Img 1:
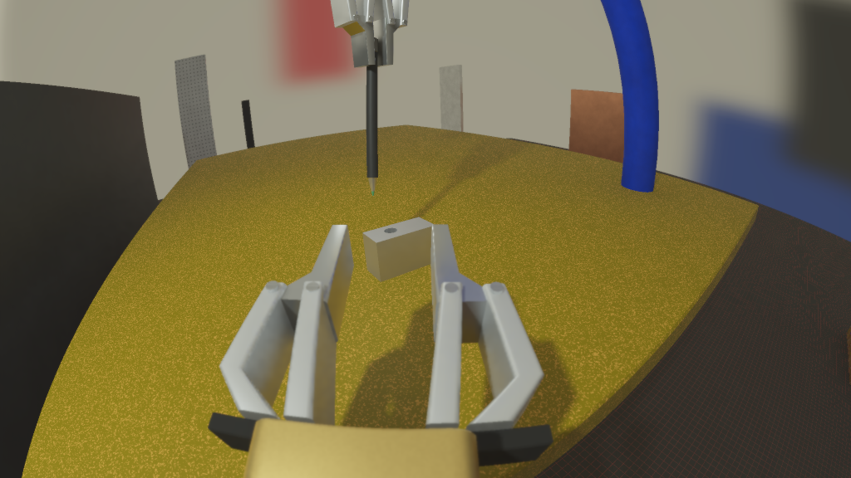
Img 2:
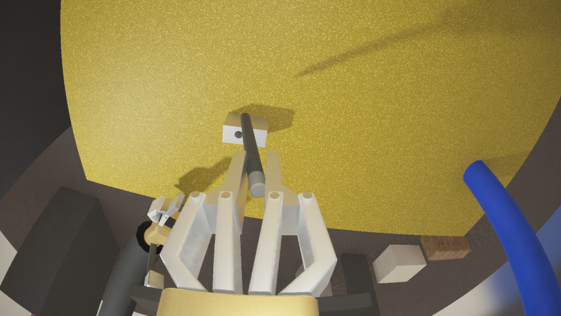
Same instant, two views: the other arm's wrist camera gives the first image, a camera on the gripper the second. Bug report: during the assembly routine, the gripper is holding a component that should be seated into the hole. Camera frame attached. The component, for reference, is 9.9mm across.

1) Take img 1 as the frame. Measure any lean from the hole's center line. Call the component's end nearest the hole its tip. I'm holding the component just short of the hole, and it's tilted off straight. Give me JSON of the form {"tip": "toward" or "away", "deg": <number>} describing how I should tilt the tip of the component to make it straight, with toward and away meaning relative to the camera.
{"tip": "away", "deg": 13}

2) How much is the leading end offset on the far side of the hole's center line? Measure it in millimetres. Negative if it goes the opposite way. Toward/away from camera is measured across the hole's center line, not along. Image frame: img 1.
38

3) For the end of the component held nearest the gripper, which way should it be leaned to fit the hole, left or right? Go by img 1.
left
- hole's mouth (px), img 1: [390, 230]
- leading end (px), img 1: [373, 195]
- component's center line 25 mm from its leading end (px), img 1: [372, 167]
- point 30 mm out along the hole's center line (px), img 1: [387, 194]
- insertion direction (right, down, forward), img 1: [0.04, 0.91, 0.41]
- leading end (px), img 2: [244, 113]
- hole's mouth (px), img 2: [238, 134]
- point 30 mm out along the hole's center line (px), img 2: [235, 148]
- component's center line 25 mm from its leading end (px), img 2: [245, 120]
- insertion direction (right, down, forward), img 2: [-0.02, -0.60, 0.80]
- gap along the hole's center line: 19 mm
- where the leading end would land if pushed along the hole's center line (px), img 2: [246, 106]
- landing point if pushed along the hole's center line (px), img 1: [374, 215]

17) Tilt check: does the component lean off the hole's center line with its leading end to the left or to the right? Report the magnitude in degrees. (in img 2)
7 degrees left

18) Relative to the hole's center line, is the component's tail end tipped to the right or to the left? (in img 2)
right
